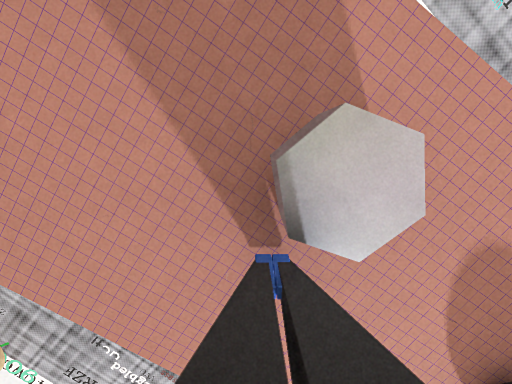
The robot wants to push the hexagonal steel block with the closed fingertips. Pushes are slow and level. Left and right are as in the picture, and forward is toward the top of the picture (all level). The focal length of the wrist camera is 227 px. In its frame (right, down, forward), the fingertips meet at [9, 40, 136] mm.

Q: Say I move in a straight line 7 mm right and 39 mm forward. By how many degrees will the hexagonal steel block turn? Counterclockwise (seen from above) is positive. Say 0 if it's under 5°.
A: -10

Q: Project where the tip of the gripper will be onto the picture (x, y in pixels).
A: [284, 196]

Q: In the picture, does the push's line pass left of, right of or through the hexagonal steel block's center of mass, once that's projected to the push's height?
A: Left of it

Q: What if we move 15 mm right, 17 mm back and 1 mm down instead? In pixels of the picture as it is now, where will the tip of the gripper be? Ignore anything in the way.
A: [295, 282]
